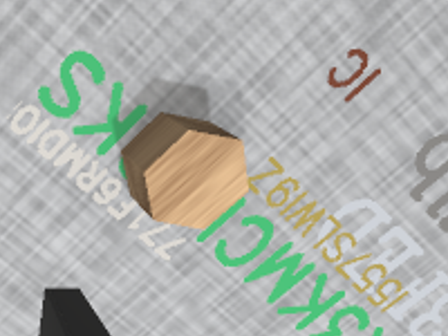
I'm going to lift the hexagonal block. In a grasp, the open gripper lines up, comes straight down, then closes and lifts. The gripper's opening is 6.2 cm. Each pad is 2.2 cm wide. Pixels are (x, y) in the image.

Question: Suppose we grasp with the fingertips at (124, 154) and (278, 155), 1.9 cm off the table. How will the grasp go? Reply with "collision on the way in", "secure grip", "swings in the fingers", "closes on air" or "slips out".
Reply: secure grip
